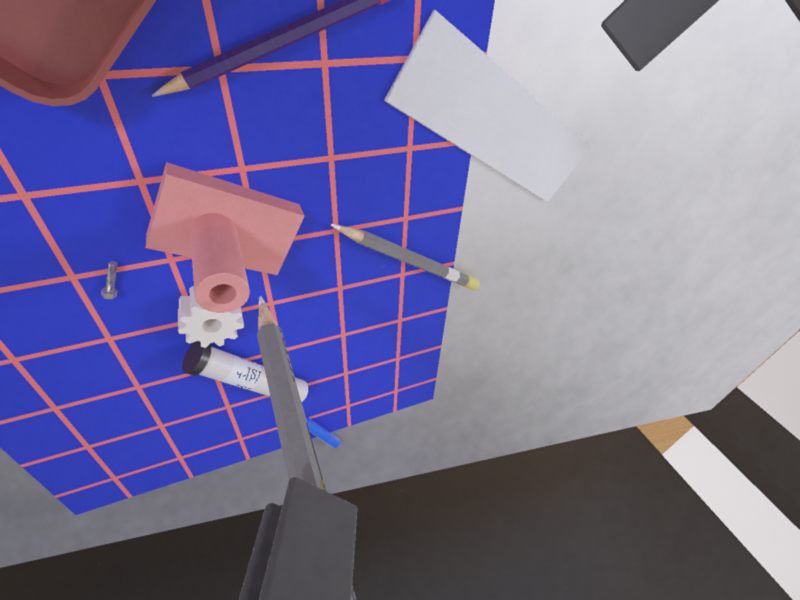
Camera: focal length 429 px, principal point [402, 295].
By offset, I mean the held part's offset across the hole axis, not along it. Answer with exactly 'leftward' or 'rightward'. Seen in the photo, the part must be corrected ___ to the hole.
leftward

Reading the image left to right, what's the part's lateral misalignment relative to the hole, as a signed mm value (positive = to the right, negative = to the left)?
+14.9 mm
